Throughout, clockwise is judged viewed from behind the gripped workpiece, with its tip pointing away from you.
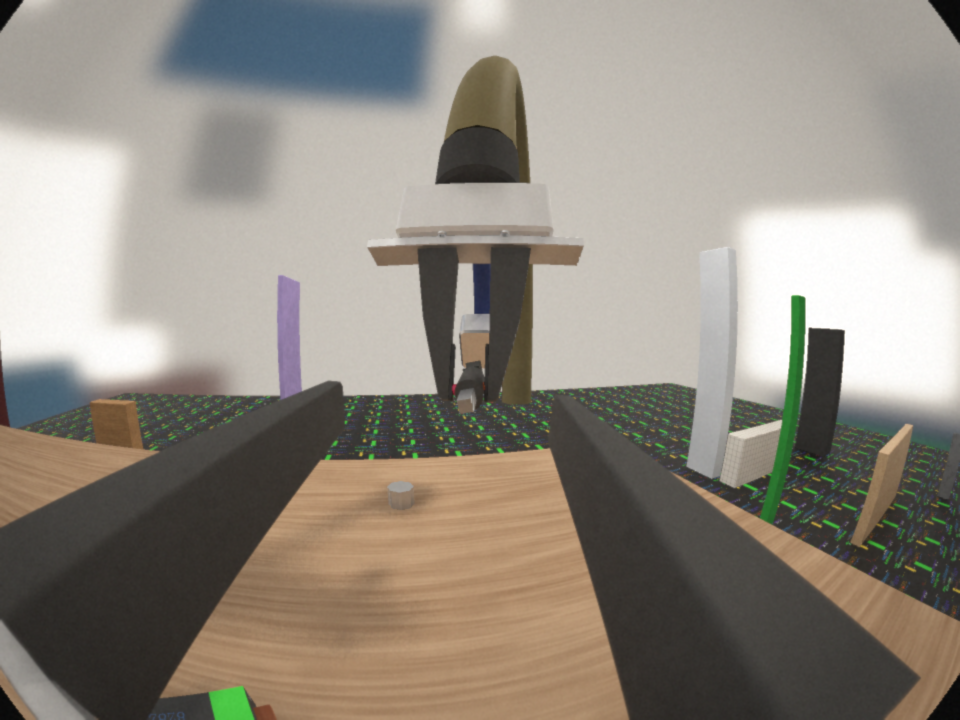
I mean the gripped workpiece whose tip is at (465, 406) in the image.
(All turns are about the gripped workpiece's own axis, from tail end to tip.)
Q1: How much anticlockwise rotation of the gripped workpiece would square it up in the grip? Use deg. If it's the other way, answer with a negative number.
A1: 11
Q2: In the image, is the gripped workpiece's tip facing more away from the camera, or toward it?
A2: Toward
